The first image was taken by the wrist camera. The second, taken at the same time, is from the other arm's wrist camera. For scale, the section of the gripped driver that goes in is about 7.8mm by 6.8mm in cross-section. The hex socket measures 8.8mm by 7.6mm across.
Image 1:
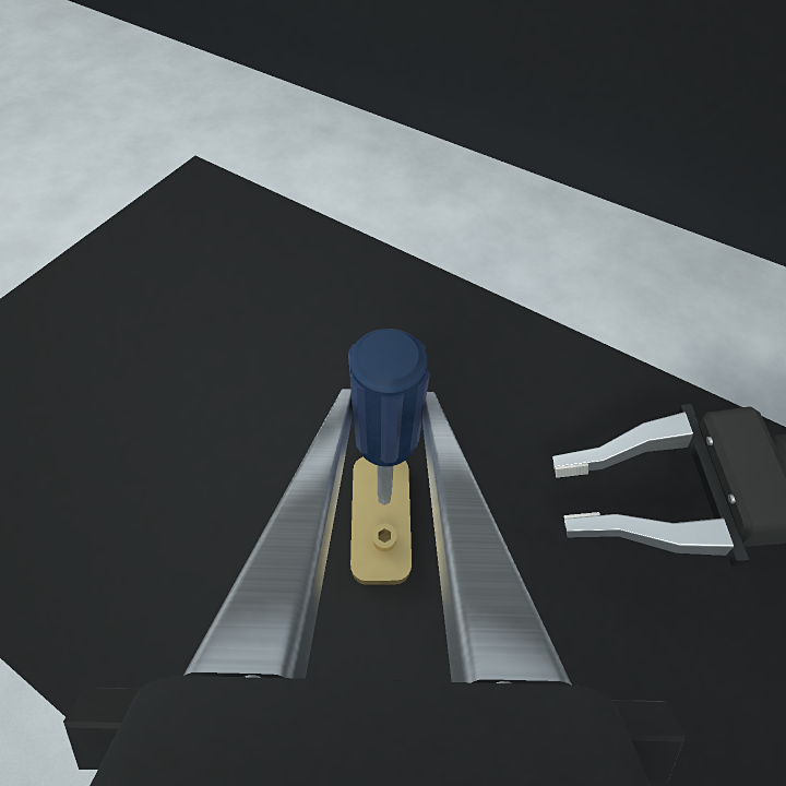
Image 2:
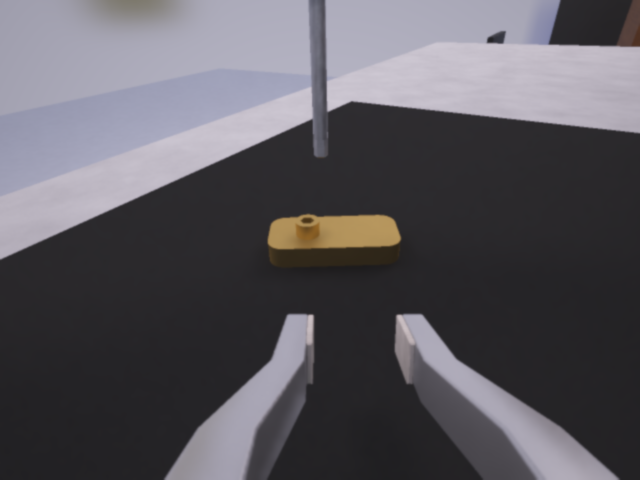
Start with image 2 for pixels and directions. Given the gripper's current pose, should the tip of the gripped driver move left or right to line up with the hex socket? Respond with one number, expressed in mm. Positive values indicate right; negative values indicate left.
-10
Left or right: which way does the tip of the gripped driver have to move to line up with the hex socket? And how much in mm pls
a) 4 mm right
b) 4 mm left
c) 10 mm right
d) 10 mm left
d
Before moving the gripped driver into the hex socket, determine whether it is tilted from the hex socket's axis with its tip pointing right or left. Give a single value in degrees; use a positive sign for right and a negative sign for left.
0
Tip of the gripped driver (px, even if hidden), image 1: x=384, y=498
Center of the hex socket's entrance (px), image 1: x=384, y=535
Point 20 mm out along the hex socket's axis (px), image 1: x=385, y=526
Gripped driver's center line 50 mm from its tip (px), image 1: x=385, y=464
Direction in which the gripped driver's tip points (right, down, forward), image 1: [-0.03, 0.51, 0.86]
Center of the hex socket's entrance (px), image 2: x=307, y=220
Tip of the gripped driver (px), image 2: x=321, y=155
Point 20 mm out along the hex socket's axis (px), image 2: x=305, y=190
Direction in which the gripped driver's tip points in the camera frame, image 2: [0.03, 0.84, 0.54]
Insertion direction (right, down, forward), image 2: [0.03, 0.84, 0.54]
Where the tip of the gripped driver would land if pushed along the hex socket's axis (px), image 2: x=322, y=219
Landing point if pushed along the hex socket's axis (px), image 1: x=383, y=520
